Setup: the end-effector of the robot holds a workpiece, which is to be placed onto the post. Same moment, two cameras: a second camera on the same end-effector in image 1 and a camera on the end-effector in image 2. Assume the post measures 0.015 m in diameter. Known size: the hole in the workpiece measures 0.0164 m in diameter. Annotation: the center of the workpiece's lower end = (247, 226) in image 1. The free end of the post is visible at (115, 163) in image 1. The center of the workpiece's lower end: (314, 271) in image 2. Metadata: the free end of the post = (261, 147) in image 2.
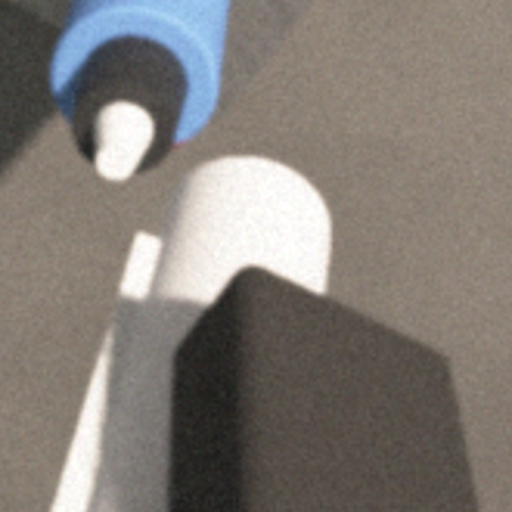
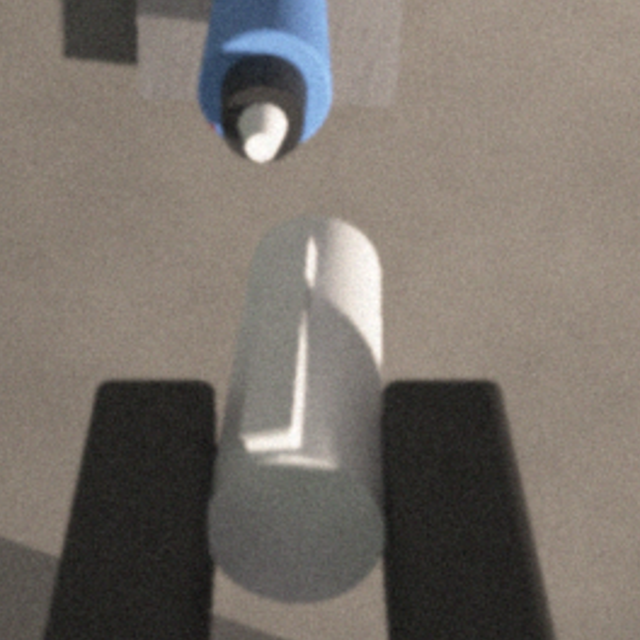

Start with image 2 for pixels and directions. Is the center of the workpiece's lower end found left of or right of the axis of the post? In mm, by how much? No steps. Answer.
right, 8 mm

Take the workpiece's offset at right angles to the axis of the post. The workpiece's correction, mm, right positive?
-8 mm

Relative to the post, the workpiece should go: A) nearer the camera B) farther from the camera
A

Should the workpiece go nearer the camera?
Yes

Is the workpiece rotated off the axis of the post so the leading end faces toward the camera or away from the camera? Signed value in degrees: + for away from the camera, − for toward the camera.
3.0

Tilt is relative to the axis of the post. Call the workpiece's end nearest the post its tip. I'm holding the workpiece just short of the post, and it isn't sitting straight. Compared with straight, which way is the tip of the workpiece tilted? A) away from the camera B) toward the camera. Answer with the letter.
A

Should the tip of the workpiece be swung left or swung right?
It should be swung left.

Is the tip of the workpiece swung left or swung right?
It's swung right.
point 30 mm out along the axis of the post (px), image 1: (81, 314)
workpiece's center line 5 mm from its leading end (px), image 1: (241, 252)
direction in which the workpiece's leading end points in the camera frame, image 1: [0.14, -0.42, 0.90]
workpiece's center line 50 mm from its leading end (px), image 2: (296, 503)
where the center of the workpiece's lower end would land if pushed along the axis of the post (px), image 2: (313, 230)
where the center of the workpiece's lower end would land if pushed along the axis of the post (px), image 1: (251, 171)

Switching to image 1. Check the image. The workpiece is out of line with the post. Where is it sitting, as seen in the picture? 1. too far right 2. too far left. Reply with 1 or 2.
1

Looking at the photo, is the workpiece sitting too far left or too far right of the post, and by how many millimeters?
Too far right, 17 mm
